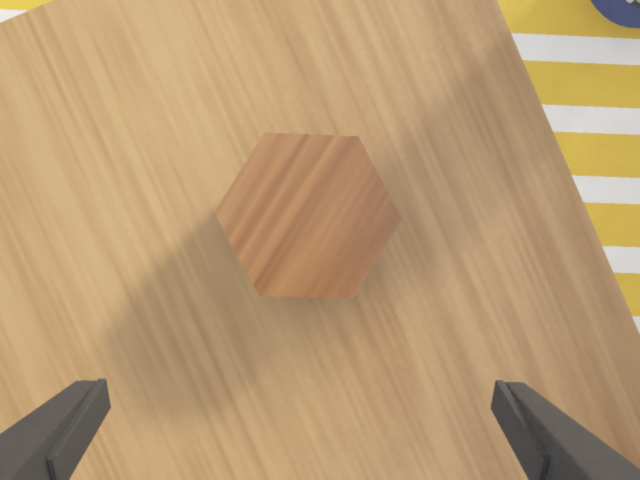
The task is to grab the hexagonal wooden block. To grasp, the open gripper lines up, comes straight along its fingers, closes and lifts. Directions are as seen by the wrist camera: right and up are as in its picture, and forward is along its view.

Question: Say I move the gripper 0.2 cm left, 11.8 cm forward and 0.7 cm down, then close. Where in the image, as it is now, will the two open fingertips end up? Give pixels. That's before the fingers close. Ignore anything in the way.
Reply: (228, 320) and (388, 321)

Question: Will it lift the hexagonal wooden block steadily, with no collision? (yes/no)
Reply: no

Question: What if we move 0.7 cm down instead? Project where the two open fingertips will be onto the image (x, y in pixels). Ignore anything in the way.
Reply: (109, 430) and (492, 430)

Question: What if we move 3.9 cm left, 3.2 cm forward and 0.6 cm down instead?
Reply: (12, 376) and (293, 377)
